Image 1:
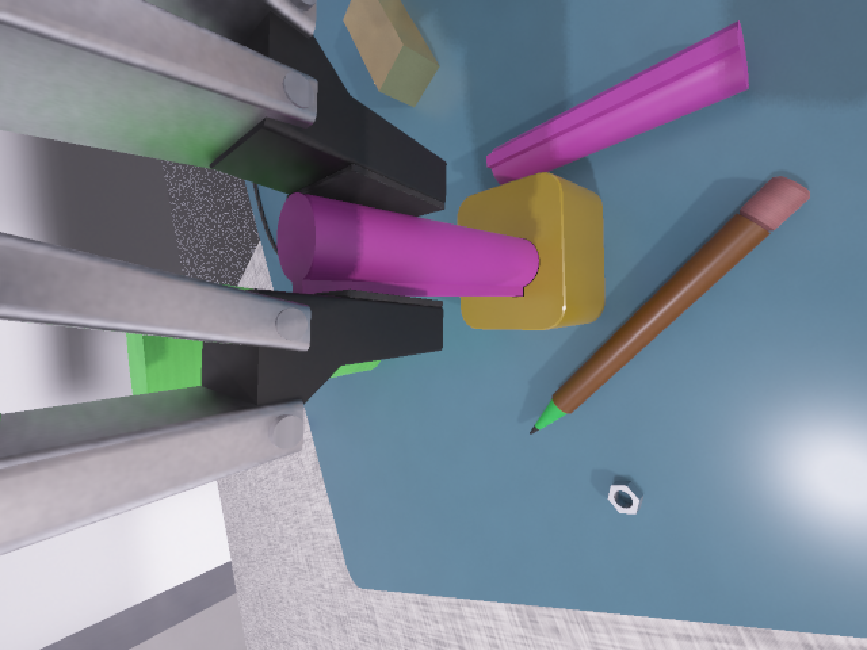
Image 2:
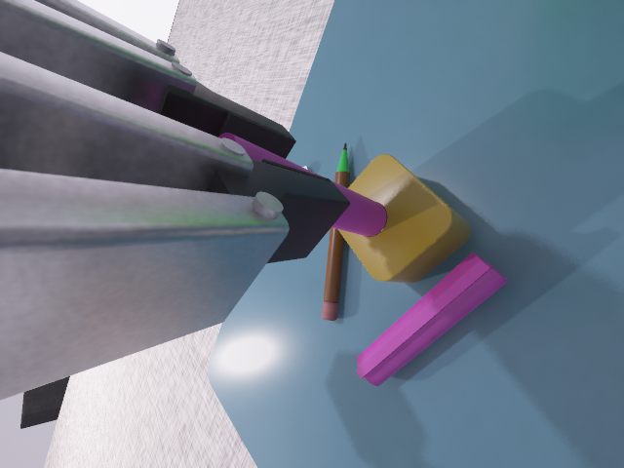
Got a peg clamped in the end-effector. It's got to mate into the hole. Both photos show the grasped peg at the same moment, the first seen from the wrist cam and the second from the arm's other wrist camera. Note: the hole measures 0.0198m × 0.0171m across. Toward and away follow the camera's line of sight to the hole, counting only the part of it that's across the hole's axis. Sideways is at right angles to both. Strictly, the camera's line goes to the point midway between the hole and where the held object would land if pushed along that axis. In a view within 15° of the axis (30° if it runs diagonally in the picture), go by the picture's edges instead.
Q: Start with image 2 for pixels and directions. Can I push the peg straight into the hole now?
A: Yes. It's lined up and straight, so slide it straight in.
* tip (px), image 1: x=516, y=263
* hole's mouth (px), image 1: x=517, y=263
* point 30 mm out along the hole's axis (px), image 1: x=457, y=258
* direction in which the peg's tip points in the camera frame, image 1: [0.71, -0.06, 0.70]
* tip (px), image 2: x=370, y=219
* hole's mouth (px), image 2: x=370, y=219
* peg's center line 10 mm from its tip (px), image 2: x=358, y=214
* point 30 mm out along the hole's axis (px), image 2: x=332, y=203
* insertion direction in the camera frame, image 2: [0.66, 0.16, 0.73]
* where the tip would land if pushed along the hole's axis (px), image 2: x=370, y=219
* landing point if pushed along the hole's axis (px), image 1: x=517, y=263
